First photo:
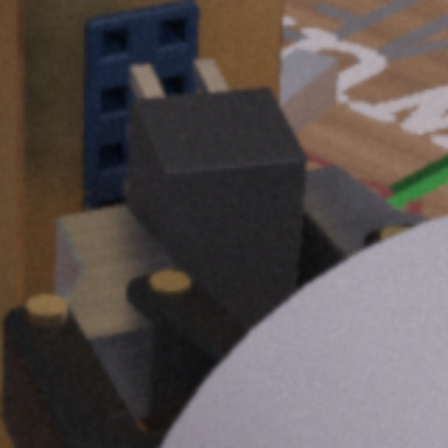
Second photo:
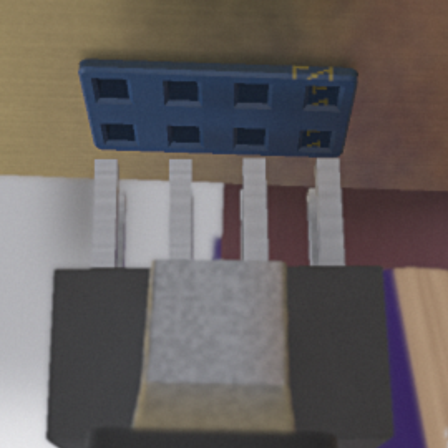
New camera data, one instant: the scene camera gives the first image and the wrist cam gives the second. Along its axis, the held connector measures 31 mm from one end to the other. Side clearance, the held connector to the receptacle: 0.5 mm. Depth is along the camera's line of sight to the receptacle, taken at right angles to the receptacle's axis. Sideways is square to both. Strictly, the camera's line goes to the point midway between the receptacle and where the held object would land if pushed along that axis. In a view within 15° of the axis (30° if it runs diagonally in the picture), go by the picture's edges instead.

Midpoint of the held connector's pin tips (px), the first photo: (166, 155)
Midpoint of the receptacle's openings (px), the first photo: (143, 124)
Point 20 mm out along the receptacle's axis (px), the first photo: (207, 194)
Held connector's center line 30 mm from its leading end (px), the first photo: (226, 282)
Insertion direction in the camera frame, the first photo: [-0.34, -0.53, 0.78]
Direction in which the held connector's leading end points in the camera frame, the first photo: [-0.17, -0.60, 0.78]
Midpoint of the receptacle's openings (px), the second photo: (218, 117)
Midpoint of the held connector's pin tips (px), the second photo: (217, 178)
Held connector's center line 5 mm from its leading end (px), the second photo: (217, 219)
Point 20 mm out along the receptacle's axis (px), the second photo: (210, 266)
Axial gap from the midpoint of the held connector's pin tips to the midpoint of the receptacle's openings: 8.4 mm
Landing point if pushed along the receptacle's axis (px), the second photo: (220, 119)
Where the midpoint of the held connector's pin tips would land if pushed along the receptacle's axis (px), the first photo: (140, 127)
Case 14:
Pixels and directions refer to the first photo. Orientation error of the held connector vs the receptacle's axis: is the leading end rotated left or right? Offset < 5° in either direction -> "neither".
Right
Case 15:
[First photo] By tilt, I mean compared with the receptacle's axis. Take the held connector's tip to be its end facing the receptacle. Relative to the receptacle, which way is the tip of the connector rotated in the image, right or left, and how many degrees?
Right, 10 degrees
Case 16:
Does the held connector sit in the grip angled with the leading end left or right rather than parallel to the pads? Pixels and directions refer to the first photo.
Right
